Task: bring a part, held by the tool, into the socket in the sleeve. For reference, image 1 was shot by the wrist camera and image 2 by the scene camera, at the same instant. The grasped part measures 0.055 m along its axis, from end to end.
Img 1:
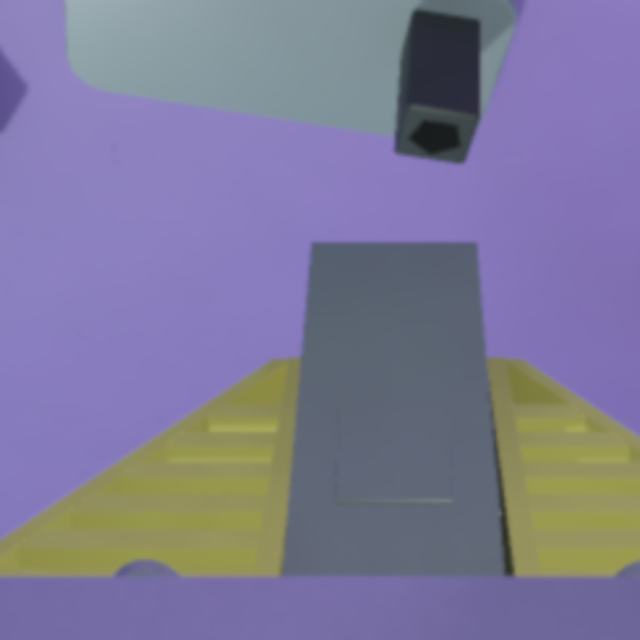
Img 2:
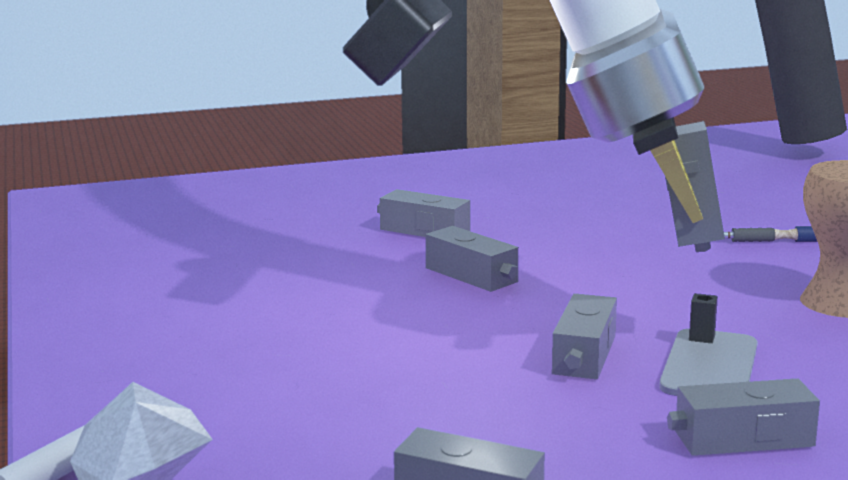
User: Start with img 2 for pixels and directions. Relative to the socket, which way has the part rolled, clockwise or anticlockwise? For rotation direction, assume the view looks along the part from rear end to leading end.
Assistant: Anticlockwise
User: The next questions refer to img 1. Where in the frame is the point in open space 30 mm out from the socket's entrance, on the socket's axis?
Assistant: (428, 320)
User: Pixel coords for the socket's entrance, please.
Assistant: (436, 137)
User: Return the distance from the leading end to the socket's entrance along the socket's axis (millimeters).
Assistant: 24.5
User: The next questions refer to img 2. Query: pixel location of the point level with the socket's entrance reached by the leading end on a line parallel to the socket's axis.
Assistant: (699, 301)
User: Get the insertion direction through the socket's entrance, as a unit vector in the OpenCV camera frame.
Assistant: [0.01, 0.95, 0.32]
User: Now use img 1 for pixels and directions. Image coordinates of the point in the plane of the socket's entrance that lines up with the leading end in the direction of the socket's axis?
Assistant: (404, 123)
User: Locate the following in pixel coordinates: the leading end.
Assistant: (394, 270)
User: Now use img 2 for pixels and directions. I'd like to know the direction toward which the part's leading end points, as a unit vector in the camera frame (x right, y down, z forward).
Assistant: [0.22, 0.95, 0.23]
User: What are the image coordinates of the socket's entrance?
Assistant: (704, 297)
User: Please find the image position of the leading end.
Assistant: (702, 249)
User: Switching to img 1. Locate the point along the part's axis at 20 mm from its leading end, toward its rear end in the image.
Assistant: (393, 394)
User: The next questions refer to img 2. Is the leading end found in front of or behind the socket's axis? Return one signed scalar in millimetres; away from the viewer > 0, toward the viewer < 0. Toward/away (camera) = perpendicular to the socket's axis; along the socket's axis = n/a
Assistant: -4.7
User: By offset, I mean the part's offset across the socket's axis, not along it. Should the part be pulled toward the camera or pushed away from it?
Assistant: pushed
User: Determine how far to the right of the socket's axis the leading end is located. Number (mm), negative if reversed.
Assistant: -2.2
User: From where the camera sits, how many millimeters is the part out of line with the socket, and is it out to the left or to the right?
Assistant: 2.2 mm, to the left
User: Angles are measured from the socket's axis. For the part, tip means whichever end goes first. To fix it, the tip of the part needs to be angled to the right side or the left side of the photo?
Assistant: It needs to be angled to the left side.
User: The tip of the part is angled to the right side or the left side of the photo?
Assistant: It is angled to the right side.
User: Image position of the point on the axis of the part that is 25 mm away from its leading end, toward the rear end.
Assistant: (693, 196)
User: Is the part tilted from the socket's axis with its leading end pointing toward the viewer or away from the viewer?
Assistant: Toward
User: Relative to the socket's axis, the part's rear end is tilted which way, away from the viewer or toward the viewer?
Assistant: Away
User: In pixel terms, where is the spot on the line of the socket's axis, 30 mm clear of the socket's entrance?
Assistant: (708, 235)
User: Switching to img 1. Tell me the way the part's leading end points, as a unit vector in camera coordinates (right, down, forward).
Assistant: [0.00, -0.57, 0.82]
